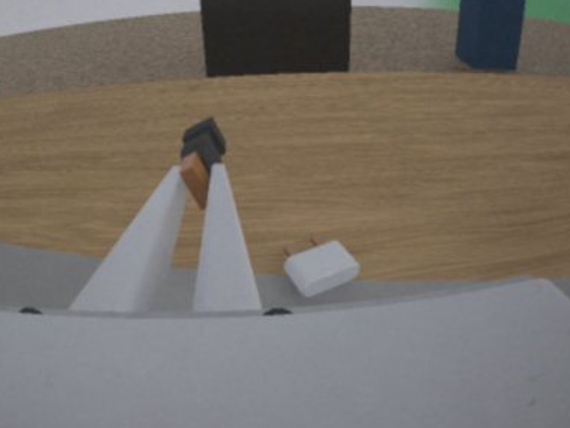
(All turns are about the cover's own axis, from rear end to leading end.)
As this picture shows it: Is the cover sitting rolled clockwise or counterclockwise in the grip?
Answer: Counterclockwise
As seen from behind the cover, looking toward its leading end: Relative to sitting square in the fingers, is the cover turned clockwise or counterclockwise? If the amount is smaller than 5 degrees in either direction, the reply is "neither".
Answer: Counterclockwise
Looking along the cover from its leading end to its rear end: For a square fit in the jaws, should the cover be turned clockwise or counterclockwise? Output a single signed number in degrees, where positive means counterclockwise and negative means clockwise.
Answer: 24.5
